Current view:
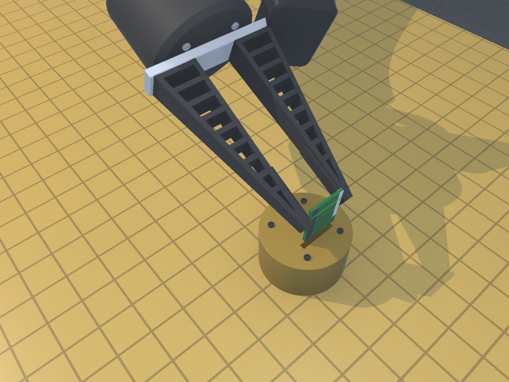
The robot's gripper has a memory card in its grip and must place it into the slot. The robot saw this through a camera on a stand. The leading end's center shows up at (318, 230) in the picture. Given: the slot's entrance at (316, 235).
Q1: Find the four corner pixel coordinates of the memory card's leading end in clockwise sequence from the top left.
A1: (302, 239), (331, 218), (333, 221), (304, 241)
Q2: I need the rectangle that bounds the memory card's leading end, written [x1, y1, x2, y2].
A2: [302, 218, 333, 241]
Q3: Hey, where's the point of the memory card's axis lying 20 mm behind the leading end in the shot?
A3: (323, 211)
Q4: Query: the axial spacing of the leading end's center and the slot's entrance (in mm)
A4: 2.9
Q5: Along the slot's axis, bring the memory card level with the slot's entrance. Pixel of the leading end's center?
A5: (317, 232)
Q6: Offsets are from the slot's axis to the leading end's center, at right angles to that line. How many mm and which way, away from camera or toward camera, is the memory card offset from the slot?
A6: 2.0 mm away from the camera.
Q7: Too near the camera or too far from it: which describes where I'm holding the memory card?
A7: Too far from it.
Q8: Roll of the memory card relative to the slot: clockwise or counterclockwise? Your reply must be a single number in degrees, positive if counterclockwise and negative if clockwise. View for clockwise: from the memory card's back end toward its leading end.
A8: -2.3
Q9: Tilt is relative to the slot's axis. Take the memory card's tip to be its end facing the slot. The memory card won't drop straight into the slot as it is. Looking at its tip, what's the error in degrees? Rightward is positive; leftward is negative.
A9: -3.5°
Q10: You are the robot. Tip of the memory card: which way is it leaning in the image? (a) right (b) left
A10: b
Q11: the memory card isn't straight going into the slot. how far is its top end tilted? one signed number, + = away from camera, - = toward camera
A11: -3.3°
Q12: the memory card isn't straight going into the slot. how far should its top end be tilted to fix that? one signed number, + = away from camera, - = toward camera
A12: +3.3°
